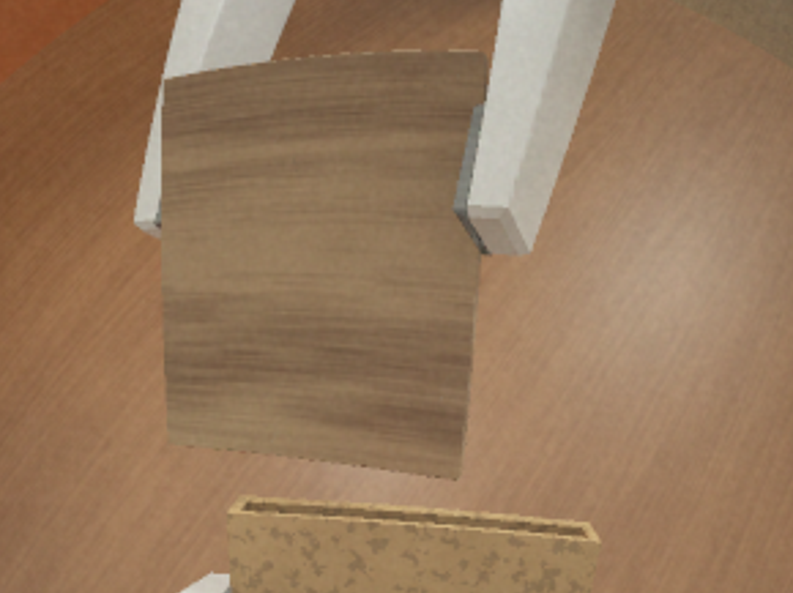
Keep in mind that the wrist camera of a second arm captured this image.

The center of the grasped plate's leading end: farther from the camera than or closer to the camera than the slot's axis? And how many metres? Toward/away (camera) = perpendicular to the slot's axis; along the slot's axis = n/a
Farther, 0.017 m

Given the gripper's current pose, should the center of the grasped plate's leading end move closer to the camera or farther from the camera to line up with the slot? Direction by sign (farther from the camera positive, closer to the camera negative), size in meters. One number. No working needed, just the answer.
-0.017

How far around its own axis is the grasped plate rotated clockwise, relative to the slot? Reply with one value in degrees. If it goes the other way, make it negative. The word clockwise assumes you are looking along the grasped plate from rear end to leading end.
+13

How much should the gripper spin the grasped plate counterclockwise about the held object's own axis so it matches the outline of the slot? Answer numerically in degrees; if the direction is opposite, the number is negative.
+13

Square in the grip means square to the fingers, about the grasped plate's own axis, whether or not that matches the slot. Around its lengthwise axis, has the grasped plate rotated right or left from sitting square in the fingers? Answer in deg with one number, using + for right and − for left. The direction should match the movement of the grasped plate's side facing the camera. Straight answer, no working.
+12

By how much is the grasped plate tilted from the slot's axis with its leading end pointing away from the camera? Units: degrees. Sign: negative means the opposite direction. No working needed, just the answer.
0
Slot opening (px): (415, 515)
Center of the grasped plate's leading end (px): (306, 456)
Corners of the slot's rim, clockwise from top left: (246, 499), (582, 525), (589, 537), (239, 509)
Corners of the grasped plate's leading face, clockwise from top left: (168, 444), (179, 439), (462, 474), (458, 481)
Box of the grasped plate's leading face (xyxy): [168, 439, 462, 481]
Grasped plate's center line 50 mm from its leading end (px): (311, 194)
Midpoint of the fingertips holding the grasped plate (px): (307, 231)
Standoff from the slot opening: 0.005 m
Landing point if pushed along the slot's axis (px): (305, 479)
